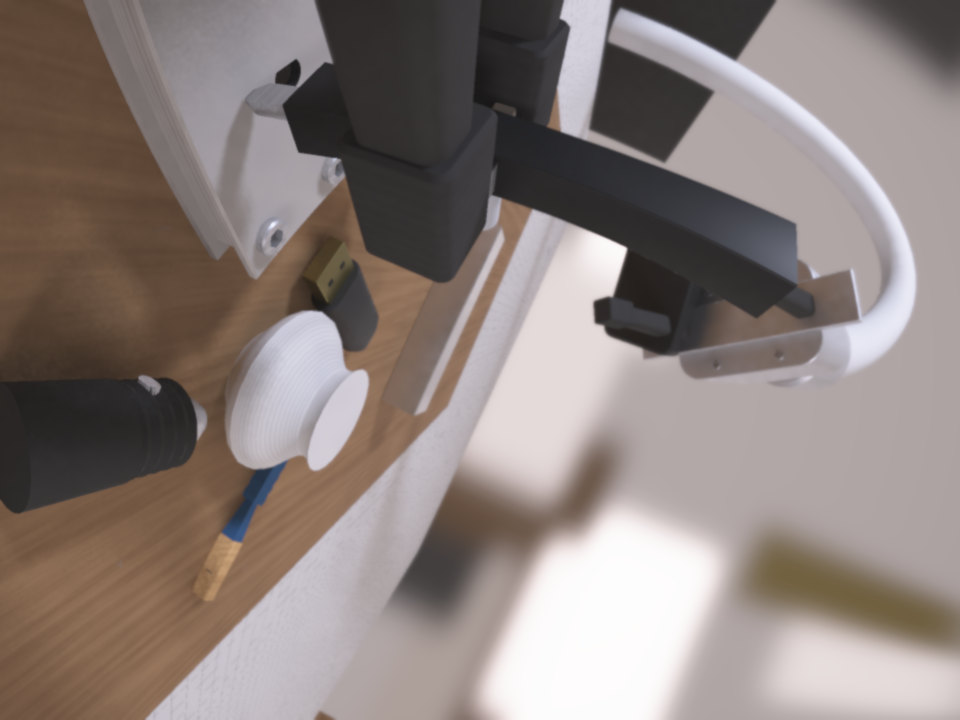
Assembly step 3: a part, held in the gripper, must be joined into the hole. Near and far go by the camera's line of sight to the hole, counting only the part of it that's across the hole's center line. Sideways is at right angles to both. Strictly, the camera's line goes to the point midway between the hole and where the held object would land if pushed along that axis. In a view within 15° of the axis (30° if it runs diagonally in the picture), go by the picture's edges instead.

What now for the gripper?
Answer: Tilt the part's rear end 2.7° toward the bottom of the picture and 3.0° toward the viewer, pivoting on its leading end. Turn it 5.1° clockwise, as seen from its rear end. Shift the part 0.4 cm toward the top of the picture and 0.7 cm away from the viewer. Then push it straight in.
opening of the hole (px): [288, 75]
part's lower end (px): [250, 97]
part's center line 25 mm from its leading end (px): [426, 133]
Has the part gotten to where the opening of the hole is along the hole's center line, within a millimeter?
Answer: yes
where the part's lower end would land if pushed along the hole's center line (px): [248, 96]
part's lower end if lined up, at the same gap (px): [289, 75]
